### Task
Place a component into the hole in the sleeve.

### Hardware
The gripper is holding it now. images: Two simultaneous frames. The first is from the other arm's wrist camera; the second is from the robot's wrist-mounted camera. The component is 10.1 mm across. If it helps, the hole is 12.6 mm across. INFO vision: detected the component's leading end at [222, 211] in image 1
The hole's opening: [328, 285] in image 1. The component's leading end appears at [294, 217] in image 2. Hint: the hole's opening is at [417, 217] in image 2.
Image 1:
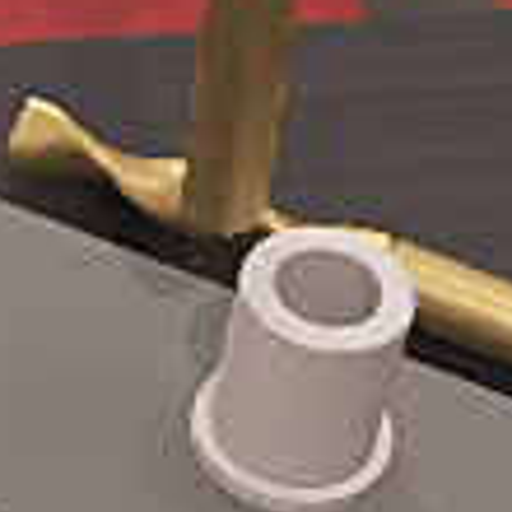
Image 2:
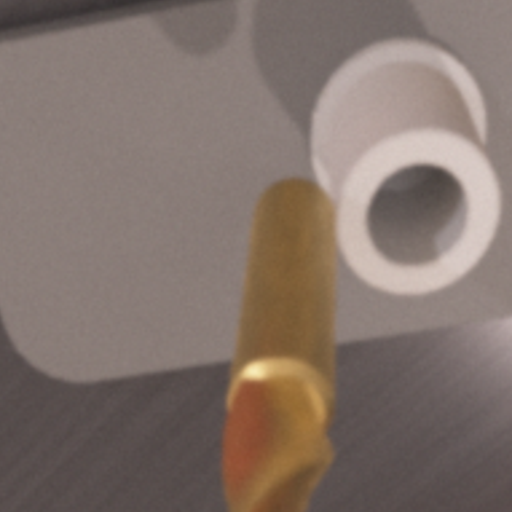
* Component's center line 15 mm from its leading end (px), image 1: [235, 115]
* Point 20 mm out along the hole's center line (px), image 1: [360, 162]
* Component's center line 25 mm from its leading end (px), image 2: [287, 317]
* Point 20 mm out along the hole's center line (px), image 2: [437, 294]
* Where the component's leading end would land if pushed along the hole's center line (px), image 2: [294, 210]
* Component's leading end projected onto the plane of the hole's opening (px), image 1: [219, 222]

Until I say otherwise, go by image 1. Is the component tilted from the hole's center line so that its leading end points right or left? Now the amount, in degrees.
3° right

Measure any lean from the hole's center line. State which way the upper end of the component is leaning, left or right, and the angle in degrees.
Left, 3 degrees

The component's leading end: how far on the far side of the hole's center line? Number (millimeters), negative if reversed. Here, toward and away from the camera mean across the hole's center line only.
+6

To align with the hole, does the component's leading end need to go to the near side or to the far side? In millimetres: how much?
6 mm to the near side
